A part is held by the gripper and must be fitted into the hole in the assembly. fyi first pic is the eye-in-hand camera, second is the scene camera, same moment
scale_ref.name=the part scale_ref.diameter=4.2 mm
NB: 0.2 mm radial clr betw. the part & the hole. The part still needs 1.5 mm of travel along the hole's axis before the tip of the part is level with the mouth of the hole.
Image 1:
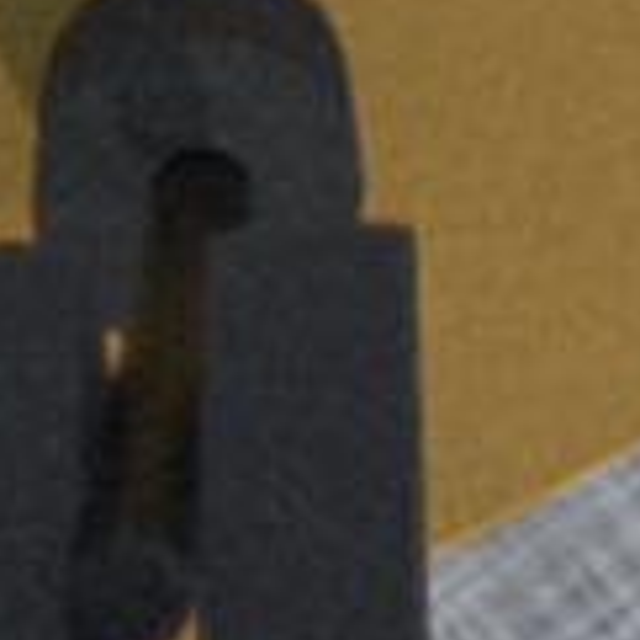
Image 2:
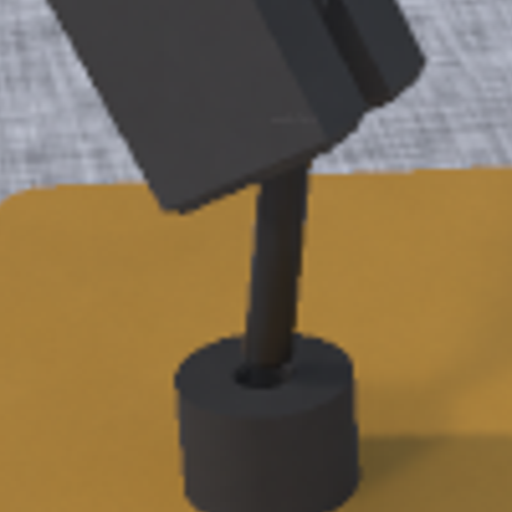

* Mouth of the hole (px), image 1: (198, 196)
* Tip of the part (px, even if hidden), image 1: (201, 201)
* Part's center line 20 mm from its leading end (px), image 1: (169, 379)
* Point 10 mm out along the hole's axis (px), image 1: (201, 305)
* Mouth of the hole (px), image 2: (264, 373)
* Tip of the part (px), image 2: (267, 359)
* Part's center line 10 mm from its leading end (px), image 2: (277, 253)
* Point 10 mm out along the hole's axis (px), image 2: (256, 267)
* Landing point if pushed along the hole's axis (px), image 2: (268, 375)
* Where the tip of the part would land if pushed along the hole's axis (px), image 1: (200, 186)

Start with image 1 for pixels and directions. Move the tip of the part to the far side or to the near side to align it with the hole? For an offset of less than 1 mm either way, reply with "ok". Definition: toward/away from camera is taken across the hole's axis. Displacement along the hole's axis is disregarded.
ok

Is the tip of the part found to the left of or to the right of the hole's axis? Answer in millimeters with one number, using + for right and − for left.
0

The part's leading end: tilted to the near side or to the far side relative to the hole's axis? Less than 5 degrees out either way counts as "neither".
Far side

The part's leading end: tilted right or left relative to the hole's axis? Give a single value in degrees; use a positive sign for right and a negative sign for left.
4.0
